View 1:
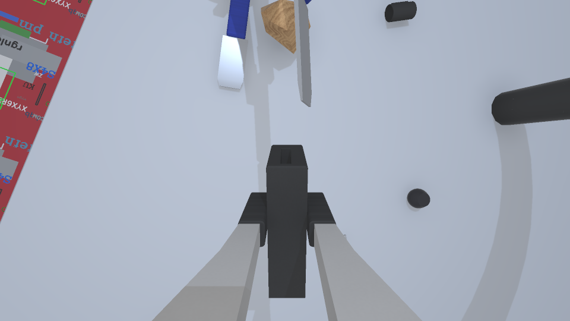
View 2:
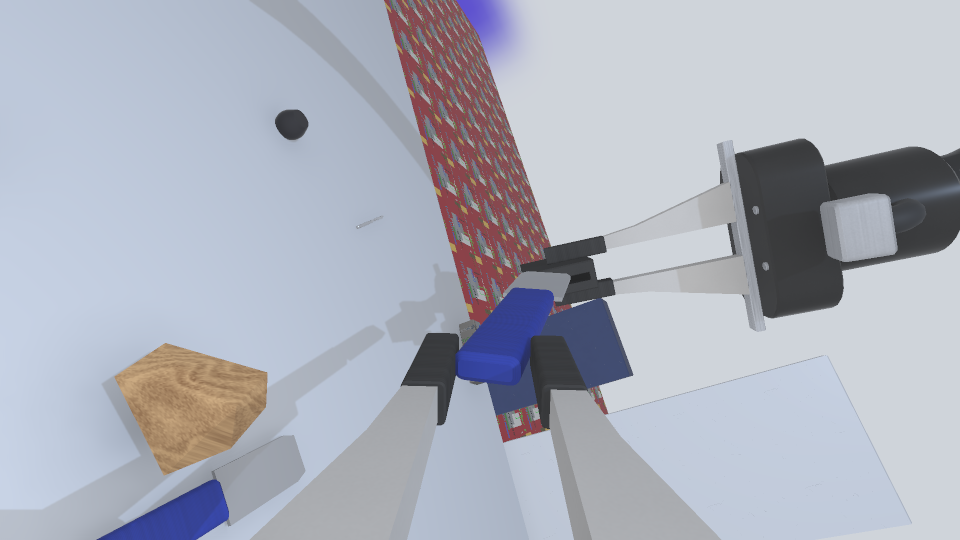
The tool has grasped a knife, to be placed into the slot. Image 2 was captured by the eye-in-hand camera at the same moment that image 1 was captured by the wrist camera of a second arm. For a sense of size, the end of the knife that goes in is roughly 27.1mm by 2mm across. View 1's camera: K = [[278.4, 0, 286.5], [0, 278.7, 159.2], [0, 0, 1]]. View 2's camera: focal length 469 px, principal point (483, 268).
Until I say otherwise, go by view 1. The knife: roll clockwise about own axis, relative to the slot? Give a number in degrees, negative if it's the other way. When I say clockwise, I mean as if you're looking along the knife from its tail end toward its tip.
14
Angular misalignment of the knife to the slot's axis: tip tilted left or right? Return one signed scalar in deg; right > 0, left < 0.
3
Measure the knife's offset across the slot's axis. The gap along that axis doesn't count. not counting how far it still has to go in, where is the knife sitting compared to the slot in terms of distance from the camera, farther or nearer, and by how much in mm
farther, 12.1 mm
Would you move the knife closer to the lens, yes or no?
Yes
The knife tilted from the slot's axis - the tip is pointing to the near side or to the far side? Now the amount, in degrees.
13 degrees to the near side
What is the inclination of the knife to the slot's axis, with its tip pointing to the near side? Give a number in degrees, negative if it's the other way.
13
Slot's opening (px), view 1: (285, 155)
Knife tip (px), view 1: (306, 104)
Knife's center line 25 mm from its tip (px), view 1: (303, 54)
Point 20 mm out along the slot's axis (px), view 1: (285, 114)
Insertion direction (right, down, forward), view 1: [0.00, 0.96, 0.26]
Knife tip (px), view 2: (547, 273)
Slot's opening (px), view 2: (566, 281)
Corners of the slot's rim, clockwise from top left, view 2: (541, 282), (589, 271), (590, 279), (543, 290)
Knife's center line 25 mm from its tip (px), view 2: (541, 283)
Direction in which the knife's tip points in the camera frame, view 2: [0.26, -0.19, 0.95]
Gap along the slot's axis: 24.0 mm
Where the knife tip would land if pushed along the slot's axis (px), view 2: (543, 269)
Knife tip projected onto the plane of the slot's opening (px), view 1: (305, 149)
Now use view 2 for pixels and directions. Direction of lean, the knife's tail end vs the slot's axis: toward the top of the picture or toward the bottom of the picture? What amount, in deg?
6 degrees down
